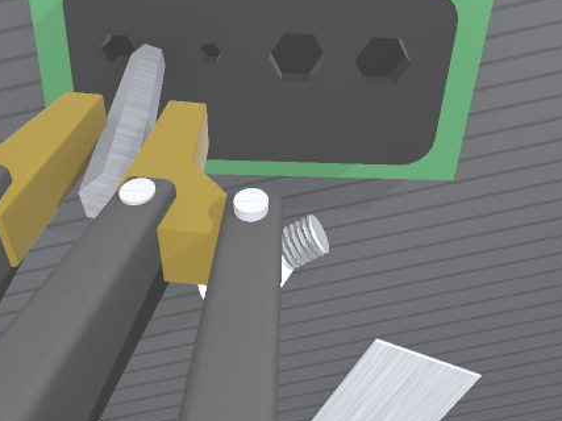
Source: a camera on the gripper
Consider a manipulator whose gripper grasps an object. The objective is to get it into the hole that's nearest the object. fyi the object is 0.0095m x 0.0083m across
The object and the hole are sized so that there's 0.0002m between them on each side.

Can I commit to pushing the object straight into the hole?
Not yet. Swing the object's back end 9° left, pivoting on its tip. Roll it 20° counterclockwise, as seen from its back end. Move the object 8 mm left and 3 mm toward the top of the picture. Then push it straight in.
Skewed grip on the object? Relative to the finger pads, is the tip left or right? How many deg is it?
15° left
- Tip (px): (148, 59)
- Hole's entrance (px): (118, 49)
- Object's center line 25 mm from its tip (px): (138, 95)
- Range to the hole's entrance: 14.0 cm
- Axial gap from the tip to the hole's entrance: 1 mm
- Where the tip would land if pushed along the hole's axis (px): (149, 58)
